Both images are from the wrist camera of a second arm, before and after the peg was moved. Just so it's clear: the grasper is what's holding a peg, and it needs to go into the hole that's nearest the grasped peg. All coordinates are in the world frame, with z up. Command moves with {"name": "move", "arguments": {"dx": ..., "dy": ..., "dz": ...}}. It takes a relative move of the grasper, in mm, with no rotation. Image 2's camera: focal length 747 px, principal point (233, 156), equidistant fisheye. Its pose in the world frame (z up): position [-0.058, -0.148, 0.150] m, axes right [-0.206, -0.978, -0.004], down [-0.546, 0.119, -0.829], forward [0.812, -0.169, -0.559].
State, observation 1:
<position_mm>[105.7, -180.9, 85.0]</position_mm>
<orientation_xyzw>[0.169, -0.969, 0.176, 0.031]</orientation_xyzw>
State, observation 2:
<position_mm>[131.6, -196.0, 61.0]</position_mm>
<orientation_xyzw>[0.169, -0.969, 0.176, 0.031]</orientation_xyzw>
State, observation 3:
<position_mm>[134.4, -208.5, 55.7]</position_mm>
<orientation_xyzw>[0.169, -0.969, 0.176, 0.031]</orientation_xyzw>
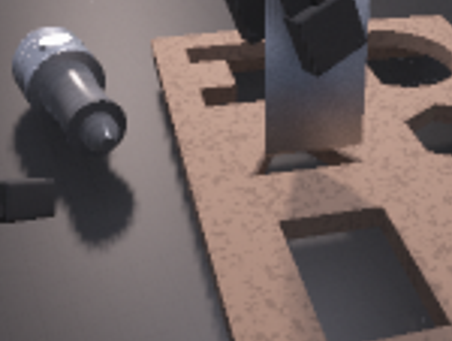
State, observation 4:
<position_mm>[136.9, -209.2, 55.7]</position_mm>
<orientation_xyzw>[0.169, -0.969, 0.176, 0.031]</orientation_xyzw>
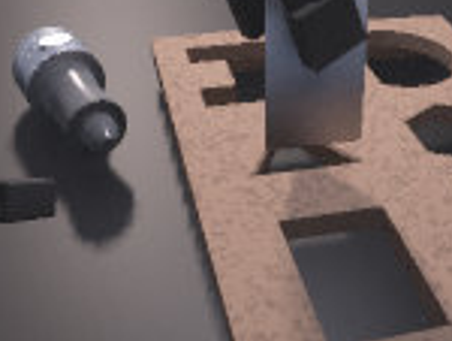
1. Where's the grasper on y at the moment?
-209.2 mm
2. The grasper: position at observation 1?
[105.7, -180.9, 85.0]
